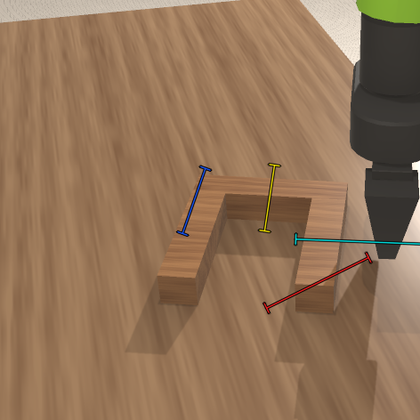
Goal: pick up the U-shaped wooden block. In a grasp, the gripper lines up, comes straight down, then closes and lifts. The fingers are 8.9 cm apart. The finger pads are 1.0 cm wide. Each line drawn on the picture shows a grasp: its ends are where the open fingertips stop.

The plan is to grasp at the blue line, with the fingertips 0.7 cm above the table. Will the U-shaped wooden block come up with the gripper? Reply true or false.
false
